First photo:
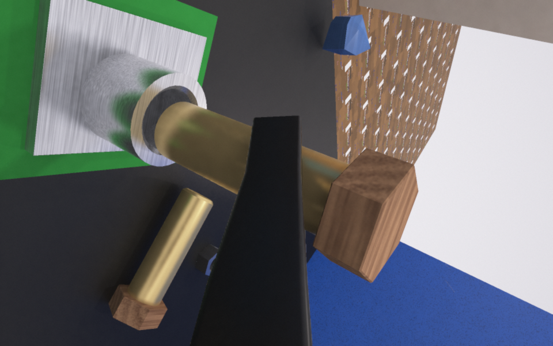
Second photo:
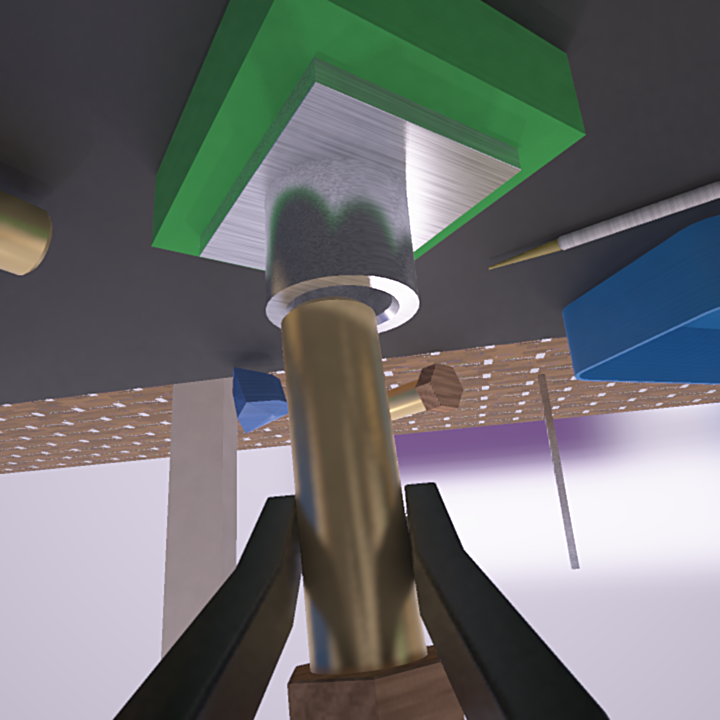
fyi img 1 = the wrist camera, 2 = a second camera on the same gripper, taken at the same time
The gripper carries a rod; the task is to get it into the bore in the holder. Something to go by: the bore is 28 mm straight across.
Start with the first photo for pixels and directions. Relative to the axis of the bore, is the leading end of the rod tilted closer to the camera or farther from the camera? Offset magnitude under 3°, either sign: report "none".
farther
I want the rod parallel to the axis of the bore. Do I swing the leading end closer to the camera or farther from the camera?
closer
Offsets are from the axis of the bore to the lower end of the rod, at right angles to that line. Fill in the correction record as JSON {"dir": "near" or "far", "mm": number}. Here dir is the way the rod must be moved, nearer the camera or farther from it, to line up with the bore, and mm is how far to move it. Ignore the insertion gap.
{"dir": "near", "mm": 3.6}
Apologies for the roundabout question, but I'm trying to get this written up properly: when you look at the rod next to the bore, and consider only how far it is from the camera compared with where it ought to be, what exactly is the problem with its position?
It's too far from the camera
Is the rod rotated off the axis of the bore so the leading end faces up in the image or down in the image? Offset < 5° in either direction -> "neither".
neither
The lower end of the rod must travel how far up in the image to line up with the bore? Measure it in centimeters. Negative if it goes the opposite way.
0.25
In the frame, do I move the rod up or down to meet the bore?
up
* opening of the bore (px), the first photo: (172, 121)
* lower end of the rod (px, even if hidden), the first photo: (176, 129)
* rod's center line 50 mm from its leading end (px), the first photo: (262, 168)
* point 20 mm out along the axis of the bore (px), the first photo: (205, 136)
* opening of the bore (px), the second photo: (343, 310)
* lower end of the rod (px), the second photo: (327, 315)
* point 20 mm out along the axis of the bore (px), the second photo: (347, 379)
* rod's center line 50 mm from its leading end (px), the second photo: (349, 496)
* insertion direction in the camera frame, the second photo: [-0.07, -0.95, 0.32]
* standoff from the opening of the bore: 0.10 cm
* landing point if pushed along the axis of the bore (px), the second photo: (327, 312)
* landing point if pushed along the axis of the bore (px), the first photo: (175, 128)
